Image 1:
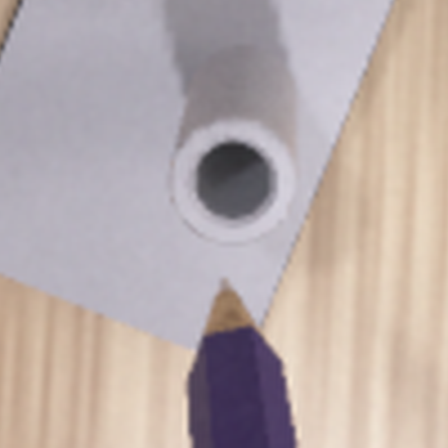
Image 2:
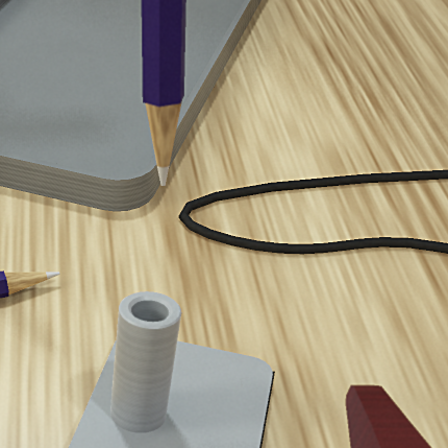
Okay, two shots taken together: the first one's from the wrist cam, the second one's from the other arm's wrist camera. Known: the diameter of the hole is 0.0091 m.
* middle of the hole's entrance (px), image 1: (232, 182)
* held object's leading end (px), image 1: (224, 282)
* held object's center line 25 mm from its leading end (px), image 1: (239, 413)
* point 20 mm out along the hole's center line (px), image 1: (224, 246)
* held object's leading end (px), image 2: (163, 185)
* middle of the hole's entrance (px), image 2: (150, 308)
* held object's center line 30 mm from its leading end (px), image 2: (163, 31)
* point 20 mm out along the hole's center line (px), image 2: (159, 233)
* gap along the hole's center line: 32.1 mm
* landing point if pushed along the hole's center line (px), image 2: (148, 310)
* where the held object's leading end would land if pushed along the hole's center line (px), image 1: (237, 174)
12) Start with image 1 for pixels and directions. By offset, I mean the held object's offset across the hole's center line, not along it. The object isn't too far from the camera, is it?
No, it isn't.
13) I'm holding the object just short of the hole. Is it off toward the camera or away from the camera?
It's off toward the camera.
